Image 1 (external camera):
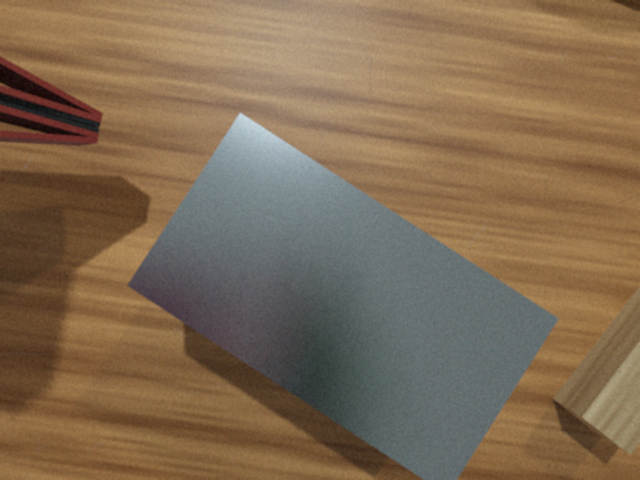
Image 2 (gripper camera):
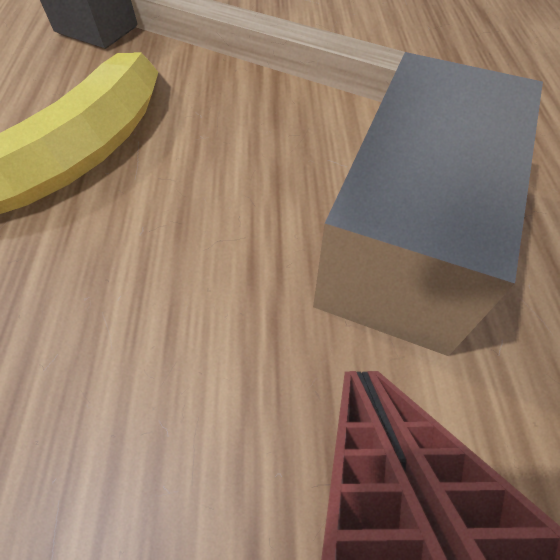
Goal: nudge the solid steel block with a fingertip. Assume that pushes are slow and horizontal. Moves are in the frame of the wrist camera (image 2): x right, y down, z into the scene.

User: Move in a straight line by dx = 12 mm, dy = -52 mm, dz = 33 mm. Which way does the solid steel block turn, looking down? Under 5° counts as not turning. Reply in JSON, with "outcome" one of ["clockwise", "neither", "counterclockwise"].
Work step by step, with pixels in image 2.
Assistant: The push goes from [360, 397] to [374, 235].
In image 2, it goes mostly up.
The center of mass is at [425, 196]. Projected to the push's height, it's at [432, 180].
The push's line passes left of the center of mass.
Pushing up, left of the center of mass, turns it clockwise.
Answer: {"outcome": "clockwise"}

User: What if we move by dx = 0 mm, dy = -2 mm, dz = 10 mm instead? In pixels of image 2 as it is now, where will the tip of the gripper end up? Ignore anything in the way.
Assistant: [355, 383]

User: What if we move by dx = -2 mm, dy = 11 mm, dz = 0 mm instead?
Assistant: [352, 434]

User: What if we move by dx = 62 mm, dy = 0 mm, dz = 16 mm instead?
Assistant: [533, 384]

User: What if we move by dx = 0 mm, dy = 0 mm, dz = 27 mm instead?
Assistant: [345, 376]

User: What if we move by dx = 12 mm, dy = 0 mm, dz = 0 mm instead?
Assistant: [400, 399]

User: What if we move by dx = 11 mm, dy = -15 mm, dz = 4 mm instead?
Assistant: [393, 344]

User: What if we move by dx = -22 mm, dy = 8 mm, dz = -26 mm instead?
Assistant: [289, 461]
